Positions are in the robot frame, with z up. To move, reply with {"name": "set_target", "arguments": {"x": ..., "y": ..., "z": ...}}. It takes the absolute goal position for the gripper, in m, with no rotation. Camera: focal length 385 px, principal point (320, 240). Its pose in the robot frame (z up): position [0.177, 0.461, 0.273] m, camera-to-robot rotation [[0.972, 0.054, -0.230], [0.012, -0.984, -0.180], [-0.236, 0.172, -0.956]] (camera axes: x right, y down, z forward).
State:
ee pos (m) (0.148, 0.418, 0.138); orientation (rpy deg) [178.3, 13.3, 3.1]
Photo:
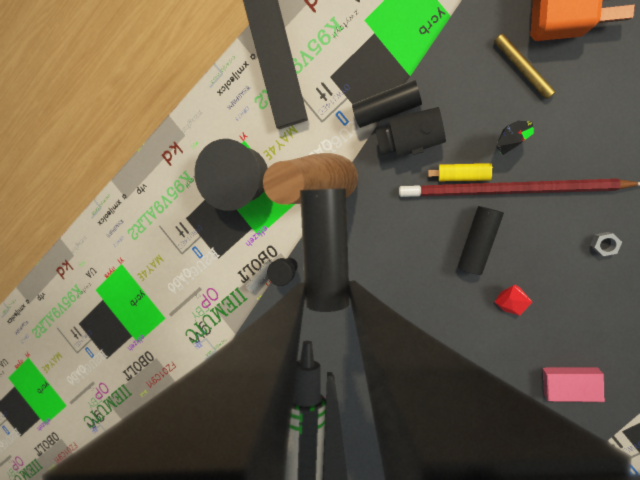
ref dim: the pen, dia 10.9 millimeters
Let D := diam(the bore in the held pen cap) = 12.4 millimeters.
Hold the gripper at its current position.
{"name": "set_target", "arguments": {"x": 0.148, "y": 0.418, "z": 0.138}}
